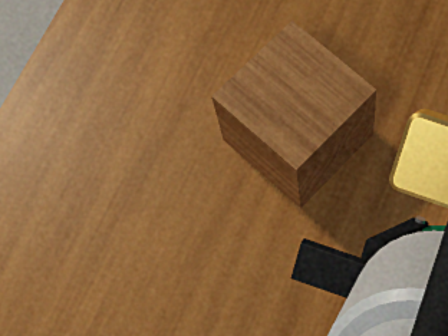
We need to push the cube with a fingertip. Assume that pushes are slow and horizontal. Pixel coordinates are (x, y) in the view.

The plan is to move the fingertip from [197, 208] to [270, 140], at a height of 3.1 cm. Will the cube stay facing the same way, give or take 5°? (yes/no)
yes
